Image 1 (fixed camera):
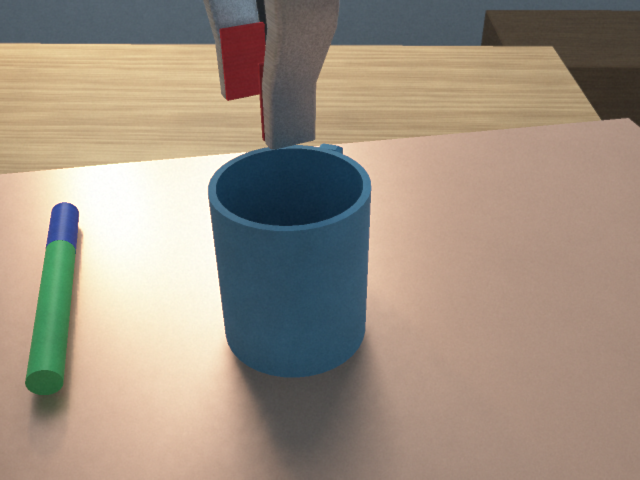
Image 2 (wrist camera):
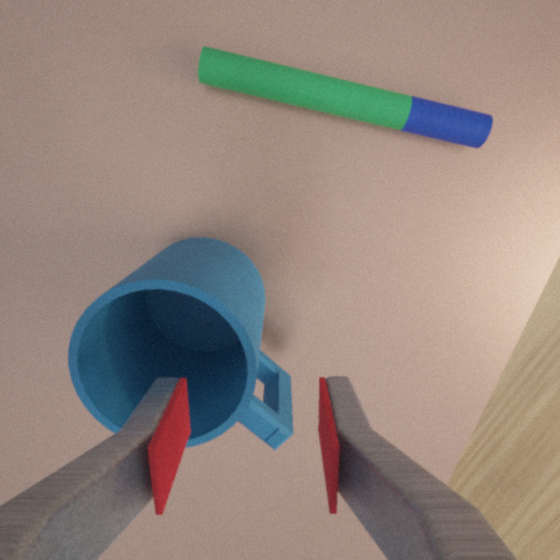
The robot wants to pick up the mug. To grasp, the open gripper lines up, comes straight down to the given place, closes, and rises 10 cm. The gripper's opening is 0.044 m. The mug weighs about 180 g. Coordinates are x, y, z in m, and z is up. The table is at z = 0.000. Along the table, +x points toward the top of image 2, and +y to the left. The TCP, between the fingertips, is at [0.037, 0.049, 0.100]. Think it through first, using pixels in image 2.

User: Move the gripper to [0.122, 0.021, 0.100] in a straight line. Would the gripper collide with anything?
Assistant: Path of the gripper's tip: [253, 404] to [350, 140]
Height above the table: 0.100 m to 0.100 m
Nothing is in the way.
Answer: No
